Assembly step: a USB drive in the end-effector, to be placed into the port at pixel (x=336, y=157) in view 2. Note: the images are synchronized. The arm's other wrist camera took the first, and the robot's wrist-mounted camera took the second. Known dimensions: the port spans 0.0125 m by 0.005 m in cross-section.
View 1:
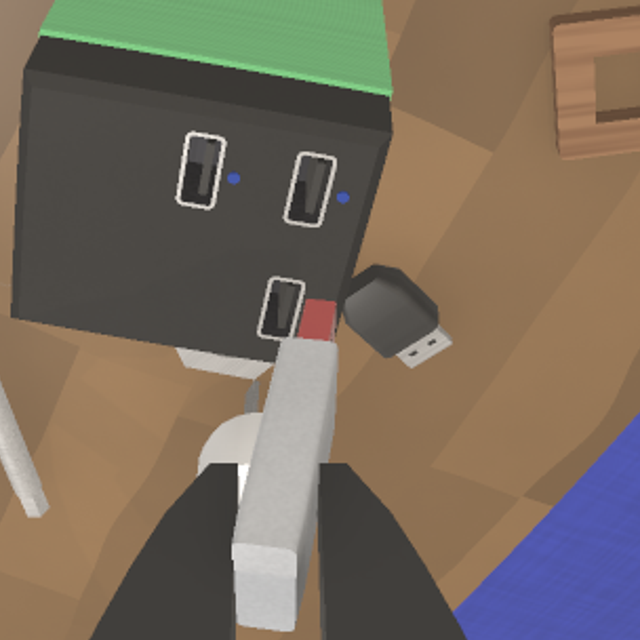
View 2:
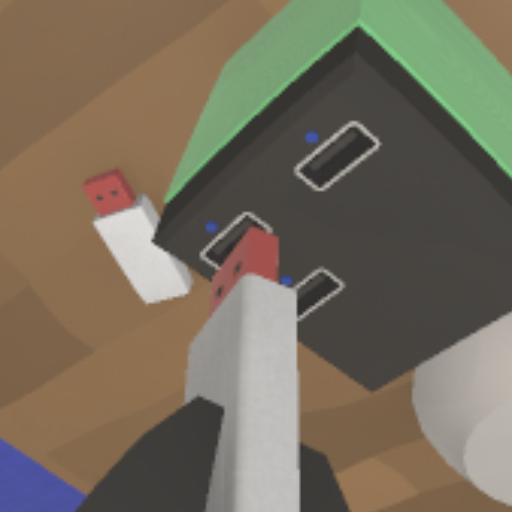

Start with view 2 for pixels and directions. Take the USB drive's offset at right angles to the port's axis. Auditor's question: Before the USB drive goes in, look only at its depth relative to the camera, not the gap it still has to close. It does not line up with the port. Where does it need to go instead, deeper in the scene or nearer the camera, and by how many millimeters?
Nearer the camera, 8.1 mm

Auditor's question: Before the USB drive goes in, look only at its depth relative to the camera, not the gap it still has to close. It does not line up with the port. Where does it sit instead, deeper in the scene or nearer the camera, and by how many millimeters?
Deeper in the scene, 8.1 mm

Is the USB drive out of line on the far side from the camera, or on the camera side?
On the far side from the camera, 8.1 mm.

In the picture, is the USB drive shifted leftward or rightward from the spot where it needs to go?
It's shifted leftward.

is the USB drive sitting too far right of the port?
no

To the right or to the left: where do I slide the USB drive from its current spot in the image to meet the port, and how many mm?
To the right, 10.6 mm

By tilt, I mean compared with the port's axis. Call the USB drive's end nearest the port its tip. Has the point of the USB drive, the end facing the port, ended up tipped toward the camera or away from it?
Toward the camera

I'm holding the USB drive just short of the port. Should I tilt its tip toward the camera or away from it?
Away from the camera.

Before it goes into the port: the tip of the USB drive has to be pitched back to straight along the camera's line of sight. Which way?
Away from the lens

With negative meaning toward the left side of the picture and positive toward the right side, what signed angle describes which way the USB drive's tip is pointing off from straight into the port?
-6°

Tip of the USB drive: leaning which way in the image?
Left

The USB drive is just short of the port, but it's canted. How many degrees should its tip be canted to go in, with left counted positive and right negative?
-6°

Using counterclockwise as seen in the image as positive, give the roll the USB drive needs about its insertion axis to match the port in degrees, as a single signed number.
-10
